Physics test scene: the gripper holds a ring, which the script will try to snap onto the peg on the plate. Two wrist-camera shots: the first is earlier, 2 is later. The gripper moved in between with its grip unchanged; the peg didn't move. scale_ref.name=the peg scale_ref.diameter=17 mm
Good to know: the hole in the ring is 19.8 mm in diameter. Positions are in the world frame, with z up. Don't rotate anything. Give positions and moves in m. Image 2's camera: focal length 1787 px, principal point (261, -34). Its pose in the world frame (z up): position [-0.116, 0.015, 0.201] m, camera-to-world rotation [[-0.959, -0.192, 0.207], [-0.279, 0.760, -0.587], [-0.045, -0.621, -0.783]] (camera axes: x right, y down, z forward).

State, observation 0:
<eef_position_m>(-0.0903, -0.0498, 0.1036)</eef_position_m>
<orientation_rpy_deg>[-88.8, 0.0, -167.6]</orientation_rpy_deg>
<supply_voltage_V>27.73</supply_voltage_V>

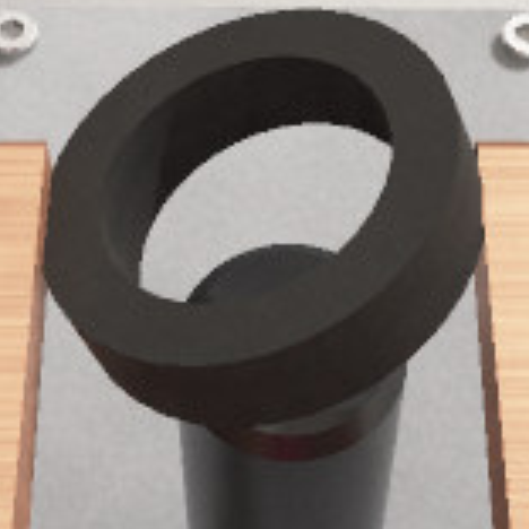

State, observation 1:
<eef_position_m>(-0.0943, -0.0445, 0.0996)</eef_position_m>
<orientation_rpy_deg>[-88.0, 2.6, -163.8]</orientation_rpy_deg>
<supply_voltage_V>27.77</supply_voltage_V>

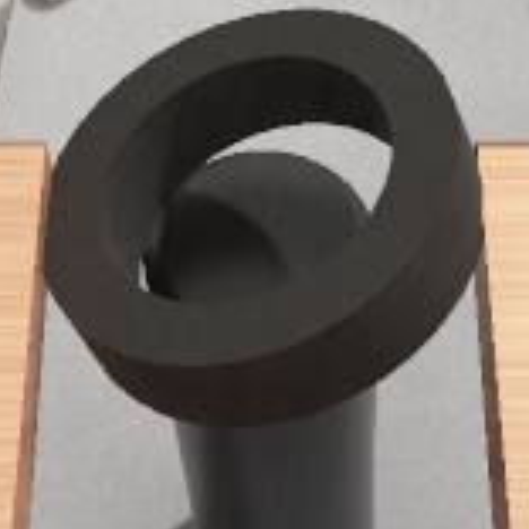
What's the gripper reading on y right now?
-0.0445 m

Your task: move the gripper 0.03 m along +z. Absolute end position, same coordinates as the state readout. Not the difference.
(-0.0943, -0.0445, 0.1296)
